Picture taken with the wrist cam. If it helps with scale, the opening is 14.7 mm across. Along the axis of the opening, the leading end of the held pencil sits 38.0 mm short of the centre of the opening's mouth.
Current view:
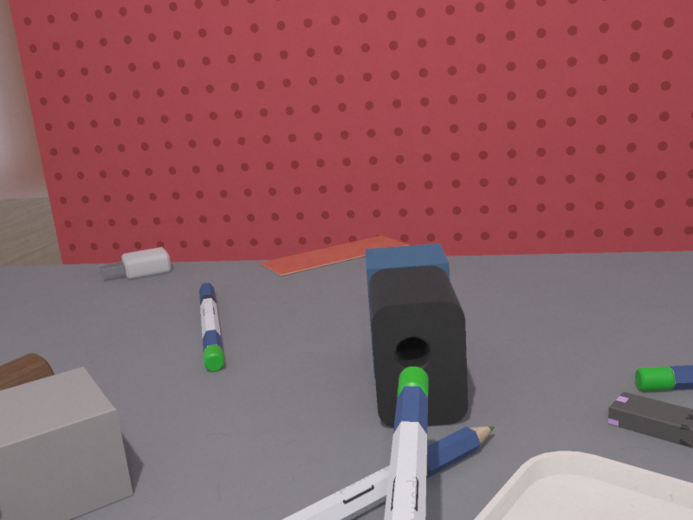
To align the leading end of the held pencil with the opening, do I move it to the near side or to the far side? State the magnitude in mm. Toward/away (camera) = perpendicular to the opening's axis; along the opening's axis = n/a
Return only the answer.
Far side, 8 mm
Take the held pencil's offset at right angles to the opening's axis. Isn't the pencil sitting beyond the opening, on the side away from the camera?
No
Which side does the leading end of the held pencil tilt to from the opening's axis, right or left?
Right
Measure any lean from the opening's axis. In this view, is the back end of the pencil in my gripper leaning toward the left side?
Yes
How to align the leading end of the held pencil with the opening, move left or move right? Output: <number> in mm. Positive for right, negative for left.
2
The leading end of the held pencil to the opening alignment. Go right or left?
Right
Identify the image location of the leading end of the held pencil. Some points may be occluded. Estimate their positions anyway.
(413, 378)
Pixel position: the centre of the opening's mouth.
(413, 354)
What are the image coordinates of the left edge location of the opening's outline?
(395, 357)
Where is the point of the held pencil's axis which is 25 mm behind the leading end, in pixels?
(411, 413)
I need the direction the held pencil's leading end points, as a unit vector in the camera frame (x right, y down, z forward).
[0.12, -0.30, 0.95]
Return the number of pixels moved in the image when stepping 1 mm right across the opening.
2.4
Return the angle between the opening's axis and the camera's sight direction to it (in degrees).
25 degrees
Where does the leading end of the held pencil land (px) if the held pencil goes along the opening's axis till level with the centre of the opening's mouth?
(405, 337)
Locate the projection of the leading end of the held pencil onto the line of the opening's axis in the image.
(421, 396)
